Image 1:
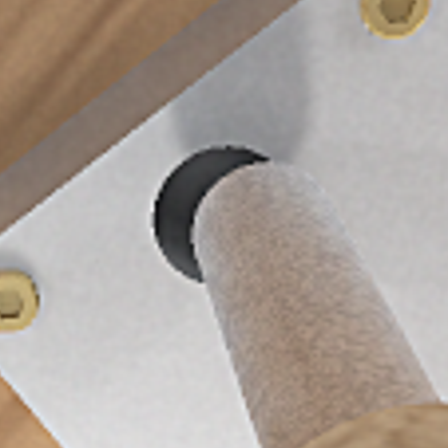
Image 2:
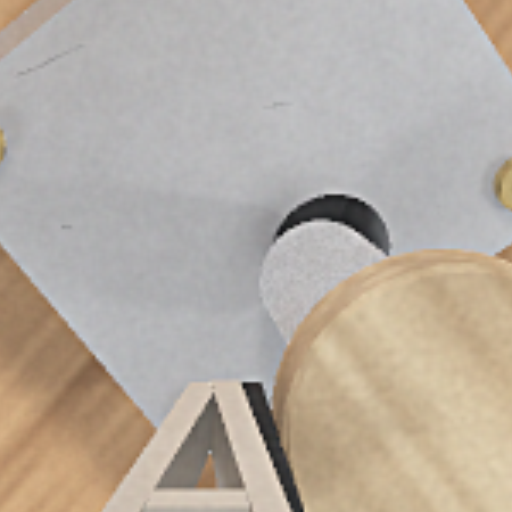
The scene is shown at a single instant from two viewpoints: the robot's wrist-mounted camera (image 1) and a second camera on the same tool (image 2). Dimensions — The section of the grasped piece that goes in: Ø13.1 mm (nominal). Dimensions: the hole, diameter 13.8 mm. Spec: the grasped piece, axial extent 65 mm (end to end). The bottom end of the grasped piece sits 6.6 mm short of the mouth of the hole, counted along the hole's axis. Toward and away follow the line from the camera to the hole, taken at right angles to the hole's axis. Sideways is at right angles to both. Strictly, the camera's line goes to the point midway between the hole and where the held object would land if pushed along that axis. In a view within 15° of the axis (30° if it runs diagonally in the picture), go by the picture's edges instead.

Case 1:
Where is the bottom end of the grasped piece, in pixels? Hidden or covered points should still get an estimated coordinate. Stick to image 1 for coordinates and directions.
(260, 223)
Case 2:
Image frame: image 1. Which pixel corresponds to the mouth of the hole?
(223, 216)
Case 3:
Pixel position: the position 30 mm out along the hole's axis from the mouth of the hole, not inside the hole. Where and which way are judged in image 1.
(271, 303)
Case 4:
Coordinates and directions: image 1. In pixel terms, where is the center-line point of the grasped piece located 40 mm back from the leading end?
(350, 429)
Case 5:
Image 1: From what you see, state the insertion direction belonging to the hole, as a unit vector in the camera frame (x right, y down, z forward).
[0.00, -0.41, 0.91]
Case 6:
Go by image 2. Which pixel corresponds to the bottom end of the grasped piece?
(317, 277)
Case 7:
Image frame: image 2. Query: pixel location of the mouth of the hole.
(330, 252)
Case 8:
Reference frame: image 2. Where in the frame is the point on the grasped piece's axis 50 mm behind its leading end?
(409, 383)
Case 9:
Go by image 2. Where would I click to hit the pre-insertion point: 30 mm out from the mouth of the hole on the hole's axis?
(383, 342)
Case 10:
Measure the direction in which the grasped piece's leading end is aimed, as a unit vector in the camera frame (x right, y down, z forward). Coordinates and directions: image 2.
[0.03, -0.28, 0.96]
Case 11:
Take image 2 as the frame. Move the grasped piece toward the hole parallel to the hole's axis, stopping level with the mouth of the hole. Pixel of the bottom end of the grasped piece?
(308, 260)
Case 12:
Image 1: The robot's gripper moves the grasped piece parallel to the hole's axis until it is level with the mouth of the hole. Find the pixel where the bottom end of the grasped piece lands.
(250, 207)
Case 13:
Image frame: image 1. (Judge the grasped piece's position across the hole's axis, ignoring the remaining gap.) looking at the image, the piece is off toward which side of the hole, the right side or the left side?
the right side
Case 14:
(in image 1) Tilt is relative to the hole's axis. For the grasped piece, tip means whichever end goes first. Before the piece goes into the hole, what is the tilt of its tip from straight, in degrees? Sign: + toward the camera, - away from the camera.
+8°
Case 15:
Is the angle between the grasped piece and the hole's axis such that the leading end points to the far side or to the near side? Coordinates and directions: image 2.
Far side
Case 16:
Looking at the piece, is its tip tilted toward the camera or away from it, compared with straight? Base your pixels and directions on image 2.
away
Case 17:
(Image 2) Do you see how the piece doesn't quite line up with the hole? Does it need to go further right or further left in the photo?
It needs to go further right.
